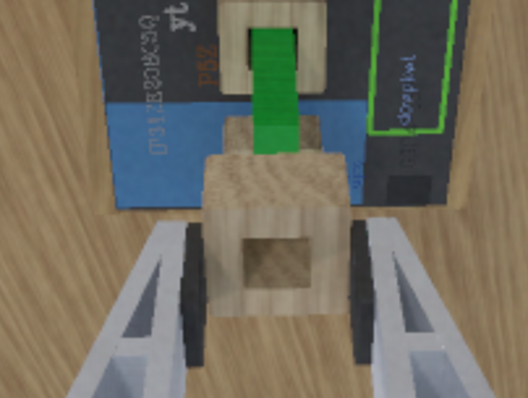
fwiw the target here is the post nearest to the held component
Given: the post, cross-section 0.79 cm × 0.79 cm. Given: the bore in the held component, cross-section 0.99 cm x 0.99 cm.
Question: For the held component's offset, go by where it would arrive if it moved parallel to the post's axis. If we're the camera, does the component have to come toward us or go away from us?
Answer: away from us

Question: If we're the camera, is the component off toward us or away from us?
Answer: toward us

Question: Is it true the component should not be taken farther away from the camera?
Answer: No
